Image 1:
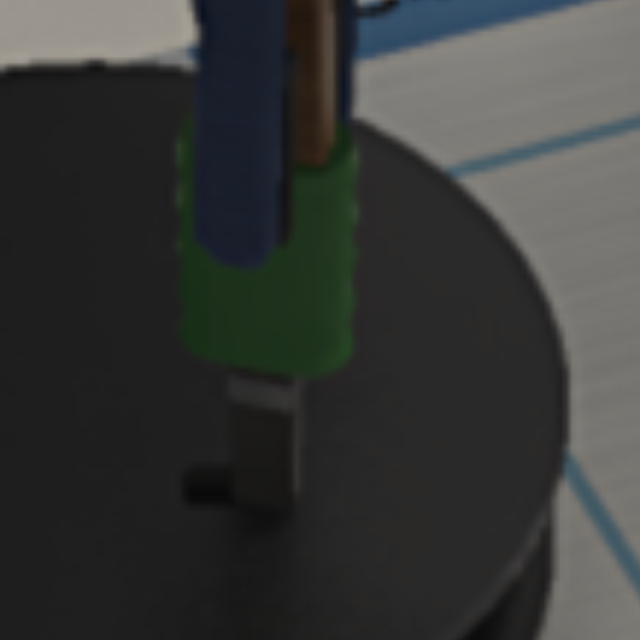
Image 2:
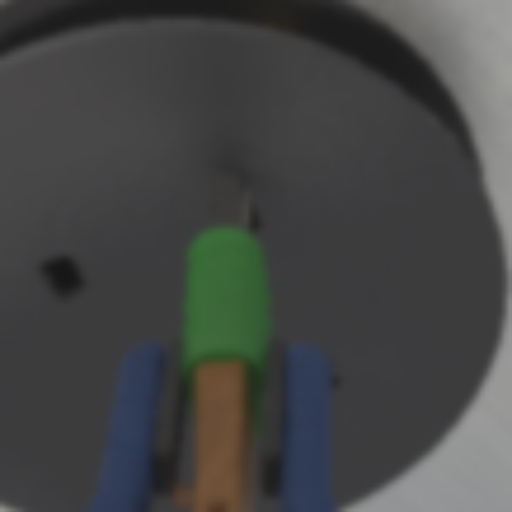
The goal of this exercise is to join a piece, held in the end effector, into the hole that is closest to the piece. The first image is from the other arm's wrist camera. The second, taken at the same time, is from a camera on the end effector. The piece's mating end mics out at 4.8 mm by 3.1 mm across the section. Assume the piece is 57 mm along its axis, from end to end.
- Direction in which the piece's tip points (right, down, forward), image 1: [-0.03, 0.62, 0.79]
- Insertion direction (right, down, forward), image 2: [-0.05, -0.53, 0.85]
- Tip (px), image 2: (231, 191)
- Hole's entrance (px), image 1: (220, 486)
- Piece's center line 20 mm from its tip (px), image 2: (228, 308)
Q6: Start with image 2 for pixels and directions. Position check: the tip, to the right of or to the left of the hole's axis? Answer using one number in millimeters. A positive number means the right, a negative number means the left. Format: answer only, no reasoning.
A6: -0.6
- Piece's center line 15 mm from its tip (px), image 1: (266, 340)
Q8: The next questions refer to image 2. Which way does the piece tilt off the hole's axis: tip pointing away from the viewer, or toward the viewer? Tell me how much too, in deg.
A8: 0°
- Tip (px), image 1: (265, 491)
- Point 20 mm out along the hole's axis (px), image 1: (217, 285)
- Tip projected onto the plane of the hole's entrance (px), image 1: (265, 493)
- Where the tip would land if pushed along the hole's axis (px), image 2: (231, 190)
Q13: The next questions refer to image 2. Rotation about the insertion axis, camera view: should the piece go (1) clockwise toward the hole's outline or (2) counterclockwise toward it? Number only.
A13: 2
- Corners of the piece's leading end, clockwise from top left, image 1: (240, 471), (302, 483), (291, 511), (229, 499)
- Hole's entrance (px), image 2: (237, 216)
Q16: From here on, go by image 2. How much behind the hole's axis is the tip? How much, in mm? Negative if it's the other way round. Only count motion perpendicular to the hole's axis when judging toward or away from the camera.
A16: -3.4
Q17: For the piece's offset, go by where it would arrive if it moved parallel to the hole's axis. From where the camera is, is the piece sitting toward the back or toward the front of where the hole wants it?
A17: front
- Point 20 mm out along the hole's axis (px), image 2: (240, 332)
